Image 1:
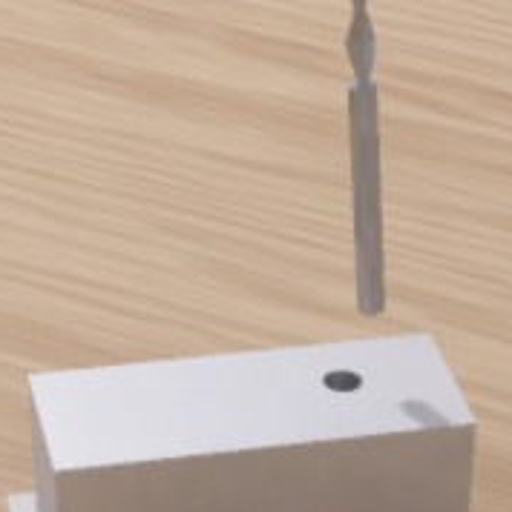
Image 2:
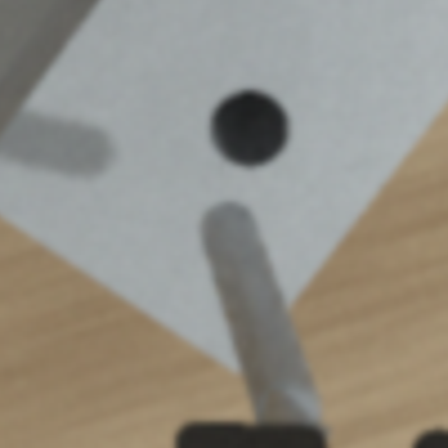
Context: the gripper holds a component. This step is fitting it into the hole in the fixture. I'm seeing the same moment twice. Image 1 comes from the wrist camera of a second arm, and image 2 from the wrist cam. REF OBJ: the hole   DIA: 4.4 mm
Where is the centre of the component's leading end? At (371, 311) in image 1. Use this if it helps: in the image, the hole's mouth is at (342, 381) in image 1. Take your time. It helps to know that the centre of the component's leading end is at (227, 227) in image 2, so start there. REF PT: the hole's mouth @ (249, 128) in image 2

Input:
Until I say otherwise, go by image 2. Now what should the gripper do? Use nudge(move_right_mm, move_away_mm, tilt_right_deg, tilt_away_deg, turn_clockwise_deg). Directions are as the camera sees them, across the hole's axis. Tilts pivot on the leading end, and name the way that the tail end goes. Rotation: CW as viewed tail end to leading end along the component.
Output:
nudge(1.3, -2.9, -6, 0, 0)
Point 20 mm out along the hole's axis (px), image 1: (349, 217)
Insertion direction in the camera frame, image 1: [-0.03, 0.76, 0.65]
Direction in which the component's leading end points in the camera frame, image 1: [0.05, 0.80, 0.60]
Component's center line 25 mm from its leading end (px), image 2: (288, 409)
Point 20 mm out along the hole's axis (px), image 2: (253, 249)
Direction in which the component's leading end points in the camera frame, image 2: [-0.11, -0.29, 0.95]
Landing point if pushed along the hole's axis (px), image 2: (227, 179)
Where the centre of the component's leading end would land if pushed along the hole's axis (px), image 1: (368, 374)
